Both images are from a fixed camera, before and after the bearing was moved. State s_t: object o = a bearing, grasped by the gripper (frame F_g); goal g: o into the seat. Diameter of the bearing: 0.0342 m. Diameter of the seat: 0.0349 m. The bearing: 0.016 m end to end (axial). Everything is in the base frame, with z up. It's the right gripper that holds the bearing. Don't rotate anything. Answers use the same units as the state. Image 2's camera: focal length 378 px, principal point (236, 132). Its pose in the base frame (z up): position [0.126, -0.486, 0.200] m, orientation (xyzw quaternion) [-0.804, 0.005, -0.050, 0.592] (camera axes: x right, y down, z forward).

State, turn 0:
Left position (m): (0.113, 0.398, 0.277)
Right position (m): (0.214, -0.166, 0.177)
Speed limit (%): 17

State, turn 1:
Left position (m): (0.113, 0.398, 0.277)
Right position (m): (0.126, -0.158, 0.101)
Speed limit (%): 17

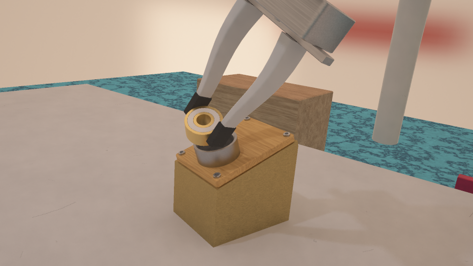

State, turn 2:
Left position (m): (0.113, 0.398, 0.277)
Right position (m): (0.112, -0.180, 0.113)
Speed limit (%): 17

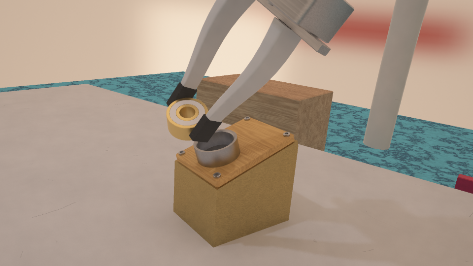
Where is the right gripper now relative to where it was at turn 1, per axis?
(-0.014, -0.022, 0.012)

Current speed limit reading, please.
17%
